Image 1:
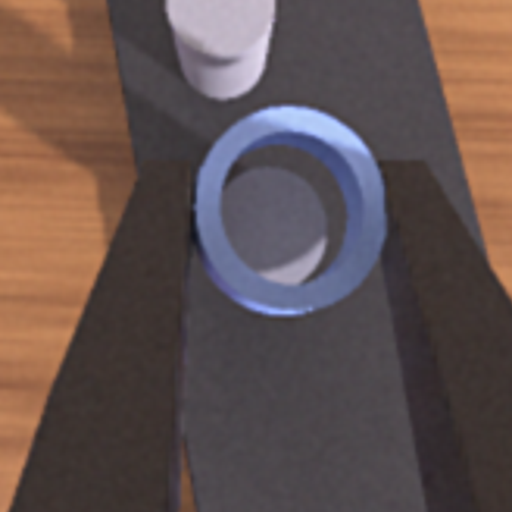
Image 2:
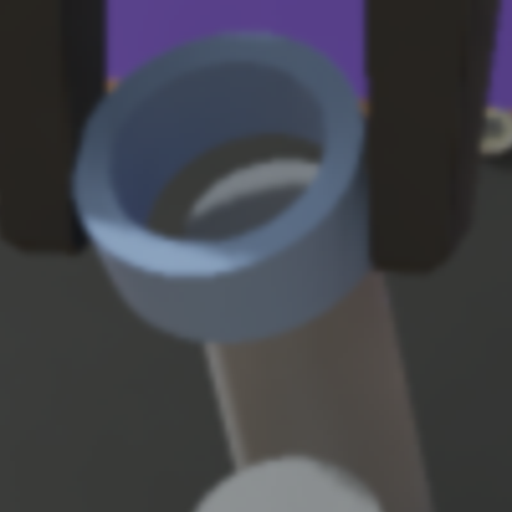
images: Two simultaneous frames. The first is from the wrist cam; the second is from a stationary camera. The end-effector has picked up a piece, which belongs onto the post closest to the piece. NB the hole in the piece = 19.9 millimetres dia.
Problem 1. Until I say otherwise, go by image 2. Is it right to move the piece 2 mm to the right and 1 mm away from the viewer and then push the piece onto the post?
No. Tilt the piece's rear end 7° to the right and 2° away from the viewer, pivoting on its leading end. Then make that move, and slide it straight on.
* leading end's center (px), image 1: (280, 214)
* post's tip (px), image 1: (268, 228)
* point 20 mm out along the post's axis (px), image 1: (274, 225)
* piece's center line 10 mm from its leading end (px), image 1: (290, 206)
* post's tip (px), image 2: (277, 233)
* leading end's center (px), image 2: (251, 222)
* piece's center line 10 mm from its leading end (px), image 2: (221, 160)
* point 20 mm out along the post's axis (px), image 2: (245, 94)
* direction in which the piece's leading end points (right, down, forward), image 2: [0.11, 0.59, 0.80]
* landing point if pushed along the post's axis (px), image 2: (257, 247)
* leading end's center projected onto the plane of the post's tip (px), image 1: (279, 215)
